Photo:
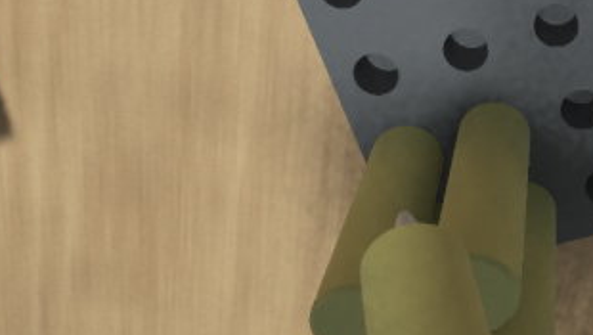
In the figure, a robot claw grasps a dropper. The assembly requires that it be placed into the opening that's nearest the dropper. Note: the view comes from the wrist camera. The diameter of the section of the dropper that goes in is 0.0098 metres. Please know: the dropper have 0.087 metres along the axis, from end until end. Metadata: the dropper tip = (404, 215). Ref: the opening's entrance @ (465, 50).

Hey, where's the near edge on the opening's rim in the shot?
(471, 29)
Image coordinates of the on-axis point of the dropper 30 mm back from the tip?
(424, 316)
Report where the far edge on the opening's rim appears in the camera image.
(460, 70)
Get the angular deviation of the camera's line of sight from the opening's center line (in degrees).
20°
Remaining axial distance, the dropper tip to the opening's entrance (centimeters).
6.8 cm
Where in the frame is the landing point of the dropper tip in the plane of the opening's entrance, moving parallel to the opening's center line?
(444, 72)
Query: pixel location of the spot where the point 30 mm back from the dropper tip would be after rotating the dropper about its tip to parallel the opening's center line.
(376, 315)
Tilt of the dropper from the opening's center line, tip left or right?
left
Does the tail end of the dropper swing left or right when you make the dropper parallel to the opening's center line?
left
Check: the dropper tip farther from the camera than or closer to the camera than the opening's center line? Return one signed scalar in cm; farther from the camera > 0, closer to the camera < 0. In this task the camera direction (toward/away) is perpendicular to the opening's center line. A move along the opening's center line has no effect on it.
0.7
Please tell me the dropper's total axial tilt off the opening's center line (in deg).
13°
